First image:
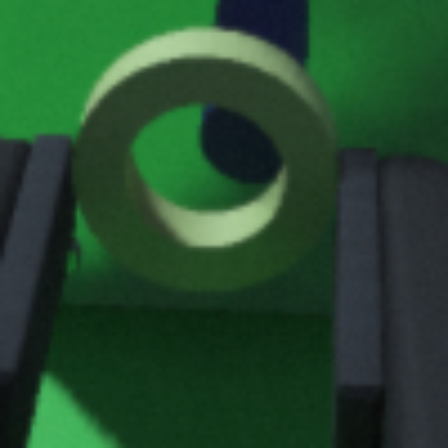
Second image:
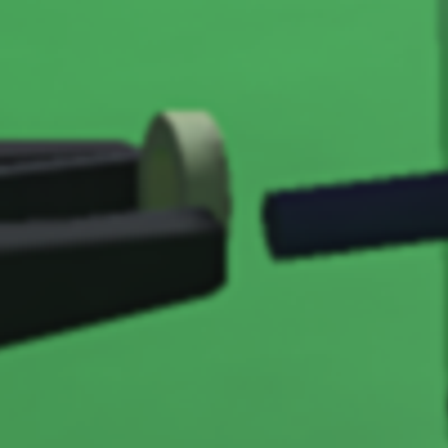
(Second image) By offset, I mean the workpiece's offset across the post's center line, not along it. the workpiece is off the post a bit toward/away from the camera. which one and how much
away, 1.4 mm

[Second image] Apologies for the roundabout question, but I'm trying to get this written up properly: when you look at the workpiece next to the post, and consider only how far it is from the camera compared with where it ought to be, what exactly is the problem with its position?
It's too far from the camera

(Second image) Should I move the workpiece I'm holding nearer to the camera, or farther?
I should move it nearer.

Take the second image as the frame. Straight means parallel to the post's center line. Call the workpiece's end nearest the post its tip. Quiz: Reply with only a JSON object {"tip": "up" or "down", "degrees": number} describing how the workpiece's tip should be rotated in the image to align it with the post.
{"tip": "up", "degrees": 5}

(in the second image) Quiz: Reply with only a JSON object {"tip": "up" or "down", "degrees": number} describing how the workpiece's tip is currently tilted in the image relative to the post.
{"tip": "down", "degrees": 5}

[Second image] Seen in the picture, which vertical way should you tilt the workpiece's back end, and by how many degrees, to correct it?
Down, 5°

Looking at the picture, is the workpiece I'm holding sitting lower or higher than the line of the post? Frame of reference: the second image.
higher

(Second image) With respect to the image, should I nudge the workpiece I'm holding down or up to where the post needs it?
down

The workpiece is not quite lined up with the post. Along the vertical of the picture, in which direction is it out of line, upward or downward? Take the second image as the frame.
Upward
